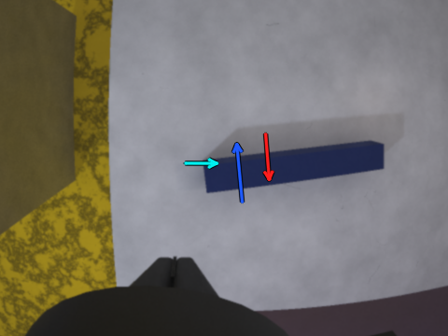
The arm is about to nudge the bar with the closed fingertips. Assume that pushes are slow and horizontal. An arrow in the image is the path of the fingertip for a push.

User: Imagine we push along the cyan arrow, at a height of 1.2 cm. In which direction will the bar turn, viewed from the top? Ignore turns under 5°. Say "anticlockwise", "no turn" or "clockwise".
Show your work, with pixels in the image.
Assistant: The push goes from [185, 163] to [216, 163].
In the image, it goes mostly right.
The center of mass is at [297, 164].
The push's line passes through the center of mass.
Pushing right, through the center of mass, slides it with almost no turn.
Answer: no turn
